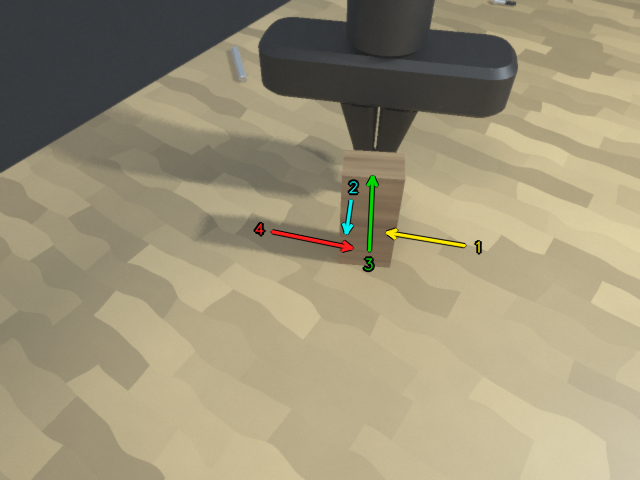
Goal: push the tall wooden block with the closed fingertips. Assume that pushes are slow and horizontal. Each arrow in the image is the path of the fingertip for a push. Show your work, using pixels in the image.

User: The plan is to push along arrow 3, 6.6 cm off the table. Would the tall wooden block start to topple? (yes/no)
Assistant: Center of mass: [368, 212]
Path: [369, 250] to [372, 177]
The push is 6.6 cm up, and the edge of the base is 1.1 cm past the center of mass.
Tipping takes table friction over about 0.2, and most tables have more.
Answer: yes
